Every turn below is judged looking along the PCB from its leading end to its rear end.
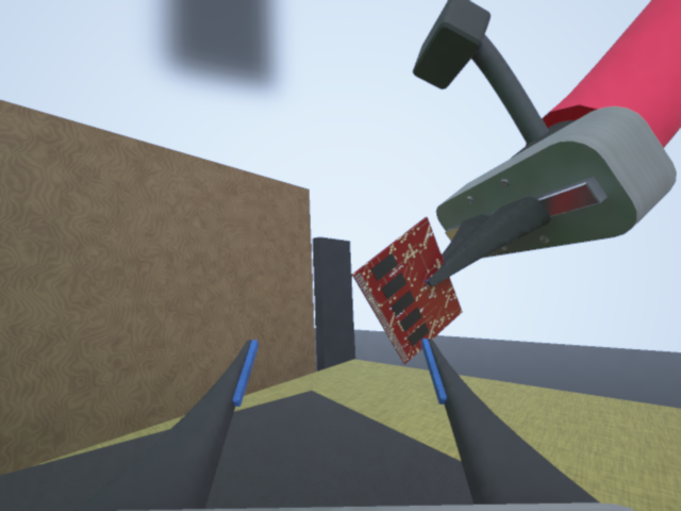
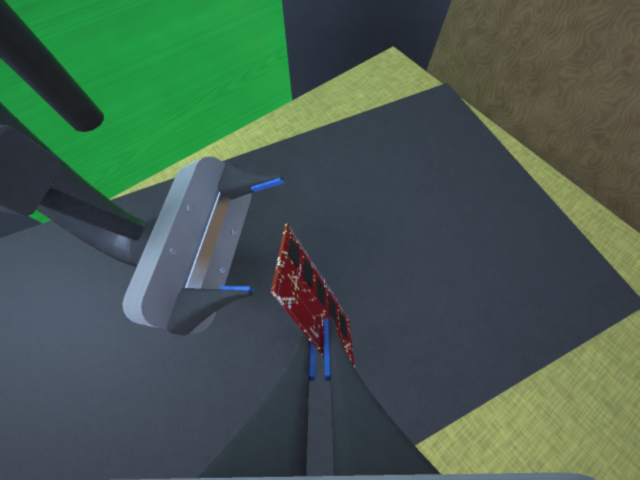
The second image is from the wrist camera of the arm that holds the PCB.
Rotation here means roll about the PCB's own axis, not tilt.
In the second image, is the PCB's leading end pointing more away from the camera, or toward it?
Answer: away

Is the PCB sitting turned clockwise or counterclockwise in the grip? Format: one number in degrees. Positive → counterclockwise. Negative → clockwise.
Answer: -27

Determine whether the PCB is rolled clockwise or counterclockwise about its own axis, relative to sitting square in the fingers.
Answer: clockwise
